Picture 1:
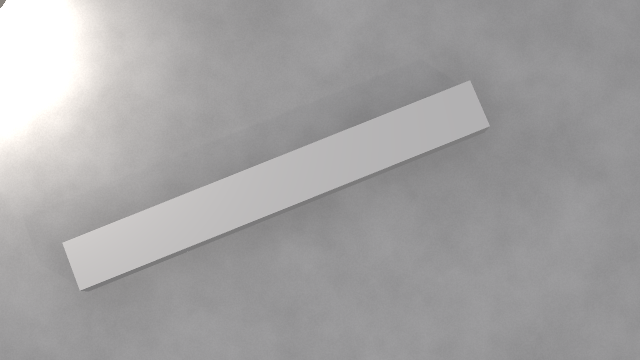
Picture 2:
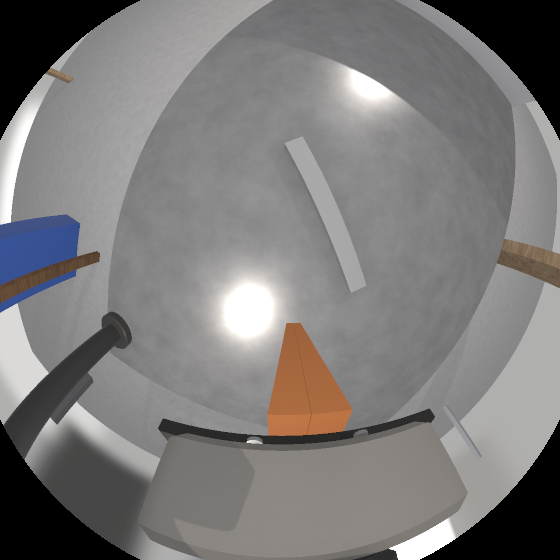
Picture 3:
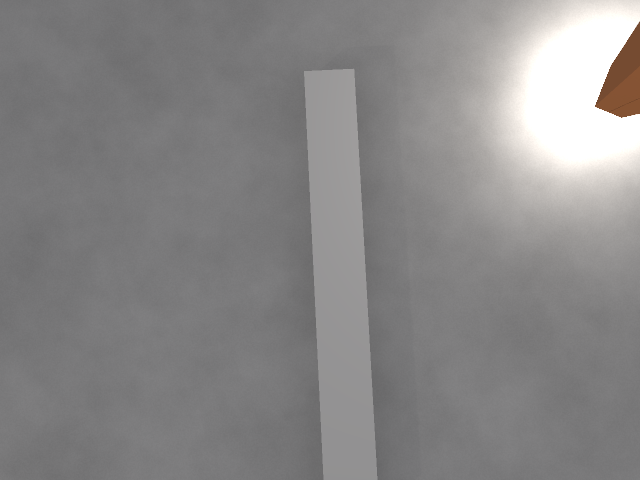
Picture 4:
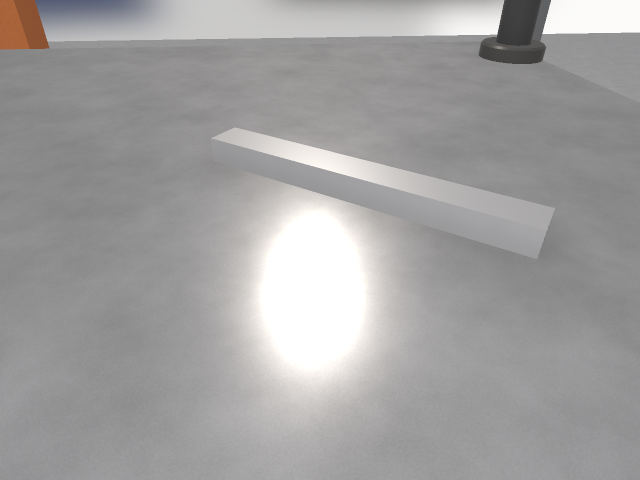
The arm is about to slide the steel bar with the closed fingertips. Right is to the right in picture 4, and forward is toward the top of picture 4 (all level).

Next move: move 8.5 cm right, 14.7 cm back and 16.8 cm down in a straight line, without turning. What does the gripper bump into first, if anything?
The steel bar
